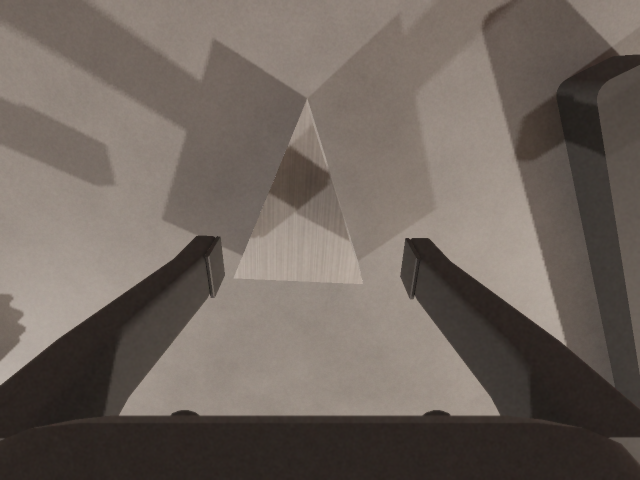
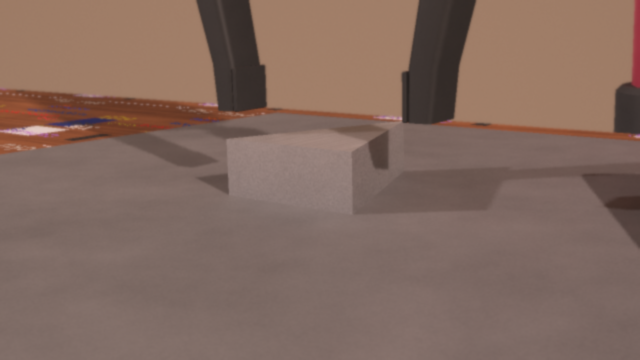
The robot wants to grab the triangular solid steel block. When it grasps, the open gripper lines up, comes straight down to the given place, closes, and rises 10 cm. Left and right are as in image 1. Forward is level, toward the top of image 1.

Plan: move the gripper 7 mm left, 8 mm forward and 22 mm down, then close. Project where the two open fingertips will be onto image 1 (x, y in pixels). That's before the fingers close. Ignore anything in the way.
(217, 216) and (377, 218)

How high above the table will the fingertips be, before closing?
8 mm

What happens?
It's held firmly, and lifts cleanly.
